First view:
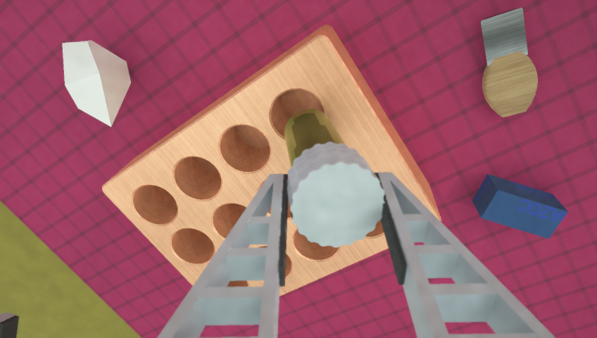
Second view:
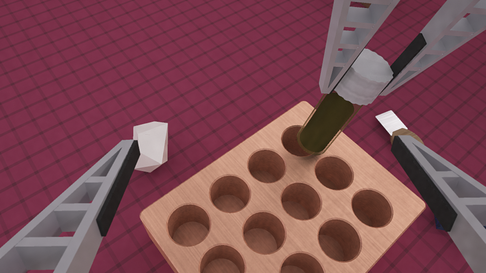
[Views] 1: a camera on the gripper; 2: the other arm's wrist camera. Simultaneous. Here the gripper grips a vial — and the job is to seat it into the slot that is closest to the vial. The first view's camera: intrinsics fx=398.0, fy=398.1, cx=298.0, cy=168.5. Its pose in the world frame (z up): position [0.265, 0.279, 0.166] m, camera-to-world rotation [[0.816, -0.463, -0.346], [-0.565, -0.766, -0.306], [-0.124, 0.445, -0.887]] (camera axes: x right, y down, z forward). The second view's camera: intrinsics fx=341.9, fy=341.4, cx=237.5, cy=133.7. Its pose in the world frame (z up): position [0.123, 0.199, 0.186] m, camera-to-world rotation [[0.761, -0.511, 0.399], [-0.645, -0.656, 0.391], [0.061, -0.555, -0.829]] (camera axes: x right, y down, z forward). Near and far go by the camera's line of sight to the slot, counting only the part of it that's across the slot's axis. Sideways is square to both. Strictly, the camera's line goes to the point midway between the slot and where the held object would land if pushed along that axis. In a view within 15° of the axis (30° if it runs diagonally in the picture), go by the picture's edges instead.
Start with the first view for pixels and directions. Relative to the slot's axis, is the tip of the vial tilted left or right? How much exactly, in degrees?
11° left

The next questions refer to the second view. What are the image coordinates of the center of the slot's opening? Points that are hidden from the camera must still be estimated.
(299, 140)

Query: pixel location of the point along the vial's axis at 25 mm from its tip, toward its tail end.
(333, 112)

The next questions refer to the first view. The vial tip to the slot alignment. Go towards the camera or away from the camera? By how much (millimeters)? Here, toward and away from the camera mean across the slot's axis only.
3 mm towards

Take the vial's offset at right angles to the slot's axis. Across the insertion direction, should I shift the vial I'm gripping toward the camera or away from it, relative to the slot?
I should shift it toward the camera.

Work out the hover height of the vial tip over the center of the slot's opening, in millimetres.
4

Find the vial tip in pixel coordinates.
(308, 132)

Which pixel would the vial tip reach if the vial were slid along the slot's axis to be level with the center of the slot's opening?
(309, 128)

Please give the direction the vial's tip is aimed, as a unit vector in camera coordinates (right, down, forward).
[-0.10, -0.39, 0.92]

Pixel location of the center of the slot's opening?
(297, 116)

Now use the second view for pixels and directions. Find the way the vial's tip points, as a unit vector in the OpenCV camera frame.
[-0.27, 0.60, 0.75]

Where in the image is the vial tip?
(311, 142)

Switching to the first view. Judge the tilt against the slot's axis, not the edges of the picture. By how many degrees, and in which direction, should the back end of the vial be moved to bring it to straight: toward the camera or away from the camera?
7°, away from the camera

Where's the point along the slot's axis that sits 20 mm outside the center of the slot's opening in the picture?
(289, 137)

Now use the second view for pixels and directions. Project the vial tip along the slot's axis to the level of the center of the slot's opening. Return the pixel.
(309, 146)

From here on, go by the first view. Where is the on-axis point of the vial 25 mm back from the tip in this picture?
(318, 157)

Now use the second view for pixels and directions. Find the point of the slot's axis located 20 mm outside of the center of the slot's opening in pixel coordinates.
(308, 119)

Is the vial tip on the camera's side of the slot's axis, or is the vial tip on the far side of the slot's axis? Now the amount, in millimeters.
1 mm to the camera's side

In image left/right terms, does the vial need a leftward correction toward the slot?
Yes
